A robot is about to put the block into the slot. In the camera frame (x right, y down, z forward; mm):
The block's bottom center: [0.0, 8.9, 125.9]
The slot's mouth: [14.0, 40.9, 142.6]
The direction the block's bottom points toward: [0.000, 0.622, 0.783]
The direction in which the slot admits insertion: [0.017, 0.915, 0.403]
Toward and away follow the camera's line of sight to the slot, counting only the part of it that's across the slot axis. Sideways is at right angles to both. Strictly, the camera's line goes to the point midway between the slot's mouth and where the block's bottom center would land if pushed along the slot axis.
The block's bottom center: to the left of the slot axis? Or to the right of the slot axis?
left
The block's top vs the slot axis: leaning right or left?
right
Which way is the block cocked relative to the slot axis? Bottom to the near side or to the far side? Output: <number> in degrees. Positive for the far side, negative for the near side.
28
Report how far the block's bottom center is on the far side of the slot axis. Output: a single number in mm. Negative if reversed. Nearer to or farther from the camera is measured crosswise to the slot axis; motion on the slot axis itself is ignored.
-3.1
